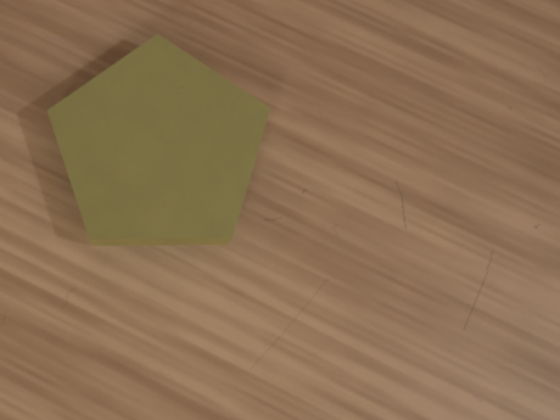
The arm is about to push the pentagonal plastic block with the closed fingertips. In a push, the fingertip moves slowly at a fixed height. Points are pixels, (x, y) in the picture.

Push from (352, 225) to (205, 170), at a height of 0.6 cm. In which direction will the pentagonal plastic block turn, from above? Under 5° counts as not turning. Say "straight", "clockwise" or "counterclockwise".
straight
